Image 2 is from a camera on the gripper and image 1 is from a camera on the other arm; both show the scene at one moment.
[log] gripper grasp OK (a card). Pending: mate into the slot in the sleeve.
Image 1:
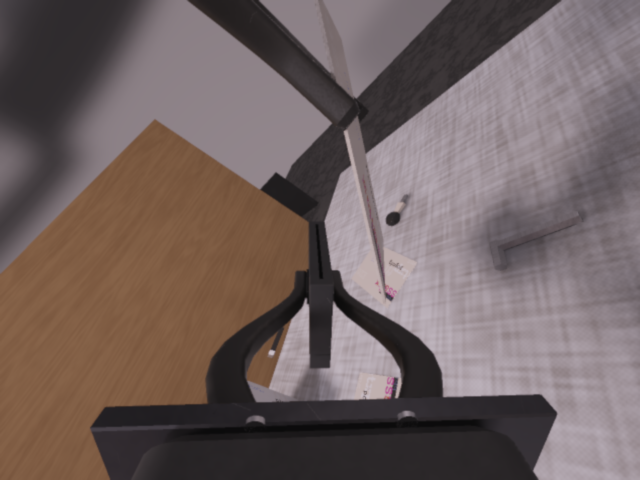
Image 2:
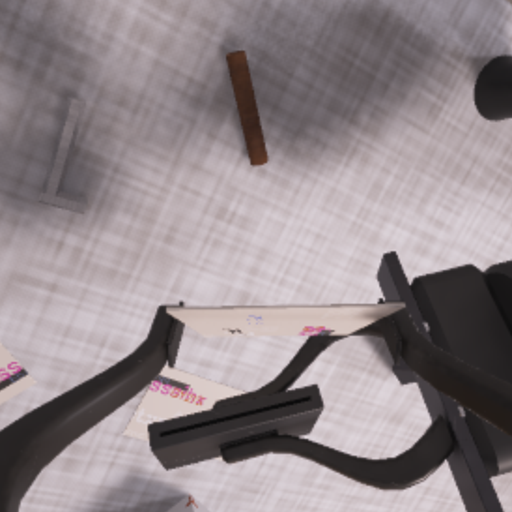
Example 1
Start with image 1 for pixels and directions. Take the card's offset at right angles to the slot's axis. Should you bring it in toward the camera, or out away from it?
Out away from it
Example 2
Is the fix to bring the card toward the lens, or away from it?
Away from the lens, 16.3 mm.
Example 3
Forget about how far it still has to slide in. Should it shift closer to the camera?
No
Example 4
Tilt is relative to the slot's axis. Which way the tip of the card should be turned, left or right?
It should be turned to the left.
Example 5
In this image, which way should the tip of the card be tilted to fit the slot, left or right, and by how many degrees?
Left, 16.7 degrees
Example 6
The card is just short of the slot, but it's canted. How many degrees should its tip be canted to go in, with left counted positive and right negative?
+16.7°
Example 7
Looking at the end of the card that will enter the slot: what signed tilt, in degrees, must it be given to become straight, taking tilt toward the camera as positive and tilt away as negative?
-3.5°
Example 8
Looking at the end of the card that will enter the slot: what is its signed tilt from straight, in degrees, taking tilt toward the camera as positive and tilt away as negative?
3.5°
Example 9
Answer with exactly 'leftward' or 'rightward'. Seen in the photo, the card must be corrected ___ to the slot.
leftward
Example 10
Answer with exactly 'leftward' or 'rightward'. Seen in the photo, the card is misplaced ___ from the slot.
rightward
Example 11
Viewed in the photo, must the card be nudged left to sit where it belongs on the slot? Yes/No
Yes
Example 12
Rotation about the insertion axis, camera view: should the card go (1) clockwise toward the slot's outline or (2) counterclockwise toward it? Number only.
2
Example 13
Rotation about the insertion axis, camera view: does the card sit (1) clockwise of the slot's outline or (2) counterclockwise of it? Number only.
1
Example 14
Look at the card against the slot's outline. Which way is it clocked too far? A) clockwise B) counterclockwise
A
